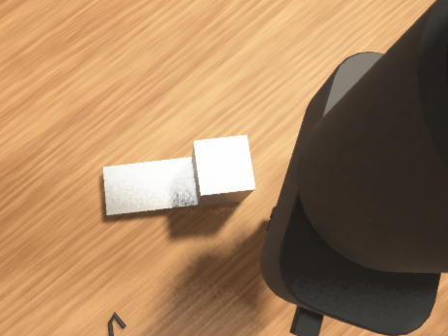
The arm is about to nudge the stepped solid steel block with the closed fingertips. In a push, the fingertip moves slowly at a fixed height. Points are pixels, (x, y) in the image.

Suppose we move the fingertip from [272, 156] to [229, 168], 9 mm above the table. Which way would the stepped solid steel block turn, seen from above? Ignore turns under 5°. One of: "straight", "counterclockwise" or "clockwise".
straight

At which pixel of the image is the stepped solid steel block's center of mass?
[200, 177]
